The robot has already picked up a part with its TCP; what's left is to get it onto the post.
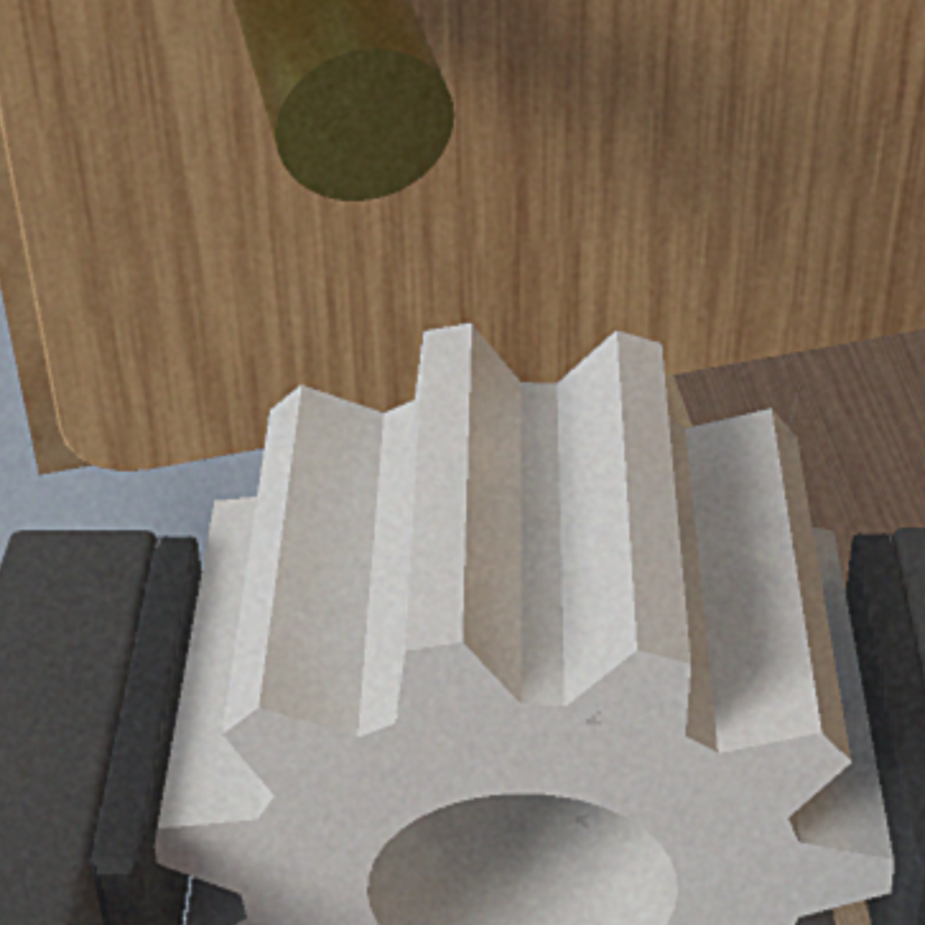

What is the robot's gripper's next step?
Tilt the part's back end 14° right and 5° farther from the camera, pivoting on its leading end. Move the part 0.7 mm closer to the camera. Then slide it straight on.
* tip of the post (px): (365, 127)
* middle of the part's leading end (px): (521, 564)
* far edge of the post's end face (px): (390, 194)
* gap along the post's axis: 41.8 mm
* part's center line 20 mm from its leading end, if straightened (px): (633, 873)
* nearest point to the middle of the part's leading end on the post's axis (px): (522, 555)
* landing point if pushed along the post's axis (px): (366, 135)
